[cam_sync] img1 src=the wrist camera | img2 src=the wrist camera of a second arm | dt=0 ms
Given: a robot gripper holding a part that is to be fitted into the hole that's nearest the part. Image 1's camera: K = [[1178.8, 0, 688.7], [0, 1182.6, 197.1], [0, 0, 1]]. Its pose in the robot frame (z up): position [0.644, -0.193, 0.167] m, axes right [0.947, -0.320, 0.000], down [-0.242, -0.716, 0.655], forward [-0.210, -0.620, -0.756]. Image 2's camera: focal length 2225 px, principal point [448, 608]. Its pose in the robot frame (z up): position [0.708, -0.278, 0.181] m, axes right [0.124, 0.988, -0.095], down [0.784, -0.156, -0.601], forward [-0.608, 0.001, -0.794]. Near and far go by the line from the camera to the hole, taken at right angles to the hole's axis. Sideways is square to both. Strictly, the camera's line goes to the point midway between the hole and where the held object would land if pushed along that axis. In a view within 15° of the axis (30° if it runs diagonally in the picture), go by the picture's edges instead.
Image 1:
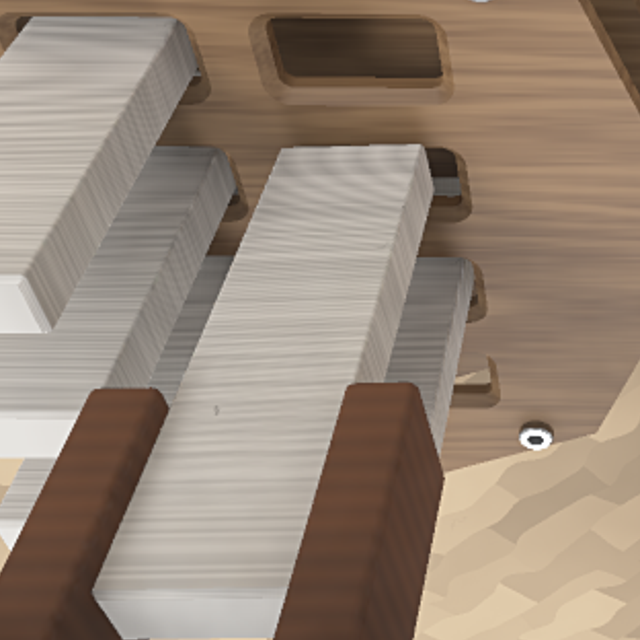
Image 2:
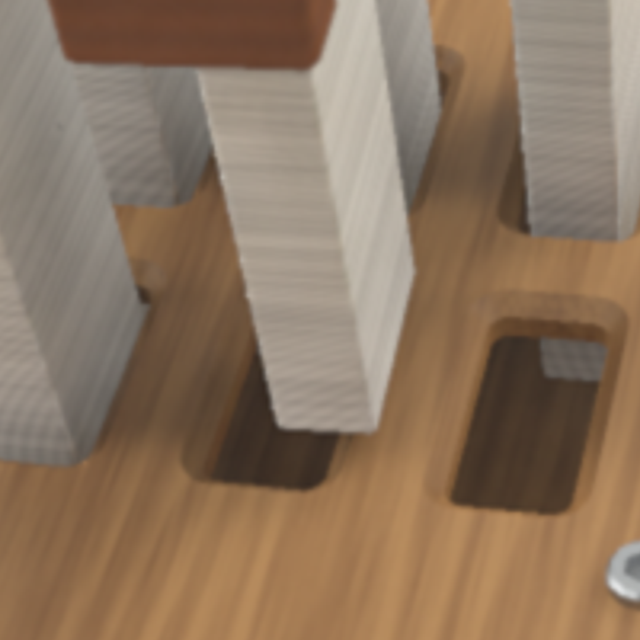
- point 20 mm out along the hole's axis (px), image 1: [351, 277]
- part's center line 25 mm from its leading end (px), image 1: [318, 286]
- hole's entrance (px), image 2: [288, 377]
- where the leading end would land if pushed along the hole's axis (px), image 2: [352, 370]
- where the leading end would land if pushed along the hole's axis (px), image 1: [363, 155]
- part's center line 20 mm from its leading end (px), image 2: [318, 188]

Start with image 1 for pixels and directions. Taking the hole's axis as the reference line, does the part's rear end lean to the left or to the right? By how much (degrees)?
left, 0.3°

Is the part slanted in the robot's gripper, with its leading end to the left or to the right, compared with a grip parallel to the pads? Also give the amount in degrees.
0.0°
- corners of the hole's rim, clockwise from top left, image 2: [261, 282], [378, 292], [319, 479], [194, 466]
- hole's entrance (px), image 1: [379, 185]
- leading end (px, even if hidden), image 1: [359, 167]
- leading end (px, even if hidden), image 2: [348, 351]

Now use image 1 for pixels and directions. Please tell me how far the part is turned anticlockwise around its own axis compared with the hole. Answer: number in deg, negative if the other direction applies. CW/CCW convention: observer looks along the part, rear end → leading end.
+2.7

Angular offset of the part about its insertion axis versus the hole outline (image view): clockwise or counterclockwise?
counterclockwise
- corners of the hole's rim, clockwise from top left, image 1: [294, 154], [452, 155], [461, 214], [310, 213]

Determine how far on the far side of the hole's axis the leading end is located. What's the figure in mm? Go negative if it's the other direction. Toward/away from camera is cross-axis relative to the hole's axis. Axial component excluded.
-4.8

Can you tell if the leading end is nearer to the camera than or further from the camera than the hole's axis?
nearer
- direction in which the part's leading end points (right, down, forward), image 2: [0.09, 0.61, 0.79]
